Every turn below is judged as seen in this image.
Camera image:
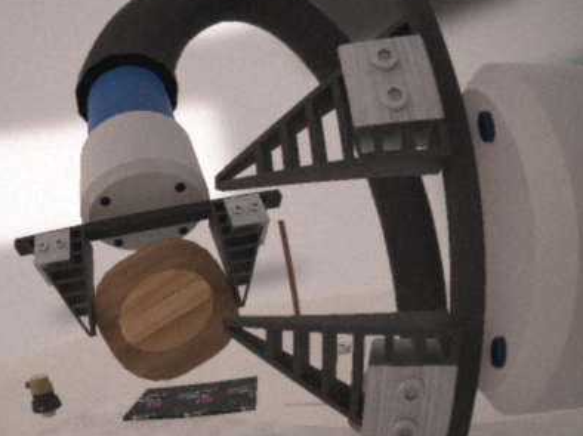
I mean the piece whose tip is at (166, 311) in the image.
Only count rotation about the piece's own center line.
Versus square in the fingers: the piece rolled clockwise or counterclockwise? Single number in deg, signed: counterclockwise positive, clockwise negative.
19.9
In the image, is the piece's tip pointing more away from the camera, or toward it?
Toward
